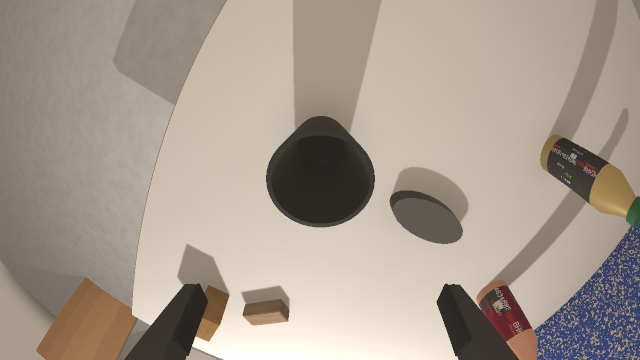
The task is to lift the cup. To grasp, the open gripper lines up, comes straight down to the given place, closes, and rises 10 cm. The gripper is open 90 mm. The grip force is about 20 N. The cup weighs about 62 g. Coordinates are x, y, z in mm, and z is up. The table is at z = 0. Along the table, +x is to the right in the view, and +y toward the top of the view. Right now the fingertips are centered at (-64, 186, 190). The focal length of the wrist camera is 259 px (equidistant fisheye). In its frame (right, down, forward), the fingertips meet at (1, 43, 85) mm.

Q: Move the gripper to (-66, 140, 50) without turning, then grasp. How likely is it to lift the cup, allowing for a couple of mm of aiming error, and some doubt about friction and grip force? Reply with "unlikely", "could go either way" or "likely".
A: unlikely

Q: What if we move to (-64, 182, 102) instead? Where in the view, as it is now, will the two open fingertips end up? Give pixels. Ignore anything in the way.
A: (253, 191) and (391, 191)

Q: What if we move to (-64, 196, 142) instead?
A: (232, 205) and (412, 205)

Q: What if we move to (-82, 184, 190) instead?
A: (169, 290) and (396, 301)

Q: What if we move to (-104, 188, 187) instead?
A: (130, 271) and (337, 292)
